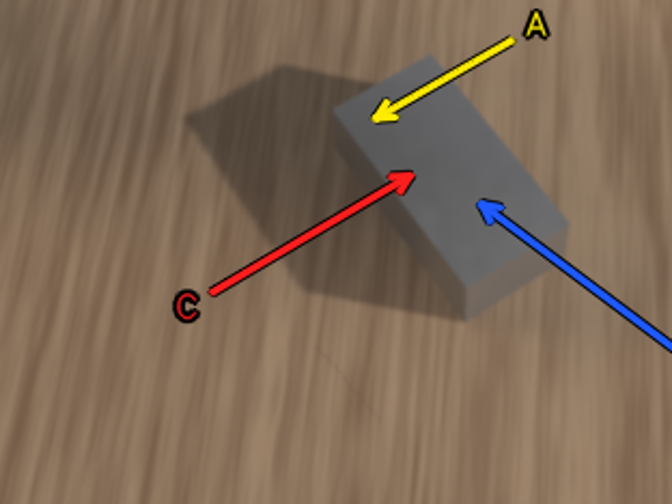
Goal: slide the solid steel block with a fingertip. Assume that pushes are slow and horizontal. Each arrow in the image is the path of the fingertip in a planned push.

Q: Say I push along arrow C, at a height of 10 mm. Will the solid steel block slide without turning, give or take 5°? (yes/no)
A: no
